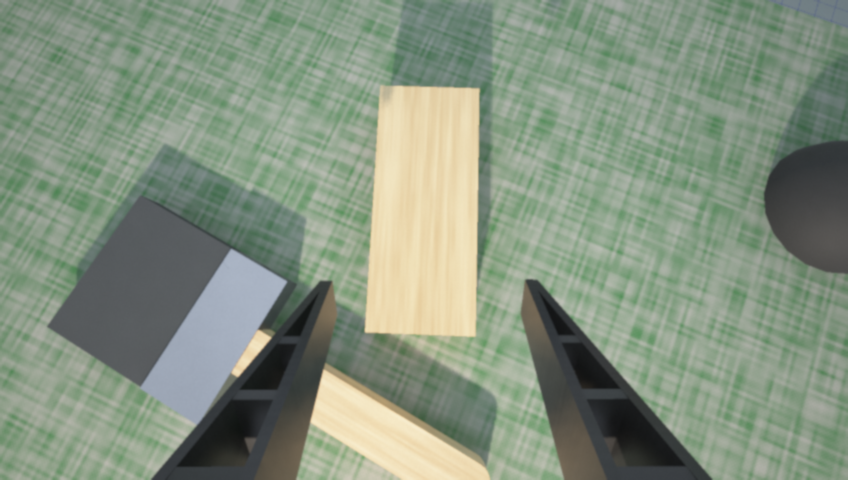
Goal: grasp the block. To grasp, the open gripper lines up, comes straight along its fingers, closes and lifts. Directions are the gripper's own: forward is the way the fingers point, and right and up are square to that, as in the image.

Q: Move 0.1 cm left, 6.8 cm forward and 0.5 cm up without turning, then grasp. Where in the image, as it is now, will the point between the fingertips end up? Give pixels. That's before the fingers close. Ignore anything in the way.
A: [424, 185]

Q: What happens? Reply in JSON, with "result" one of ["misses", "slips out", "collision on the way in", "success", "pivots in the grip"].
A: {"result": "success"}
